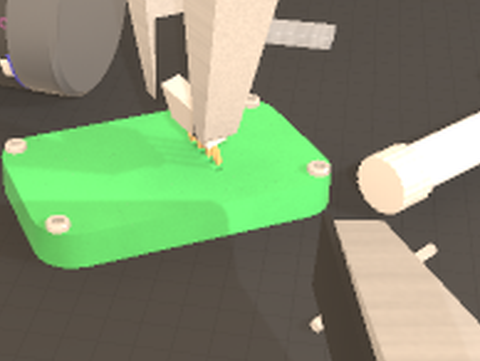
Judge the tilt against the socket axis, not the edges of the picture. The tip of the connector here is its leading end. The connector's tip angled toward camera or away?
away
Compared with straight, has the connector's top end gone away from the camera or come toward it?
Toward
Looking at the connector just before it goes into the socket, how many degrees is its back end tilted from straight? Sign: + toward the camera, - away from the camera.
+7°
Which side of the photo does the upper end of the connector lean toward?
The left.
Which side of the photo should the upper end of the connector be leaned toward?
The right.
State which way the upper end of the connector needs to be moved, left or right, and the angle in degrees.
Right, 15 degrees
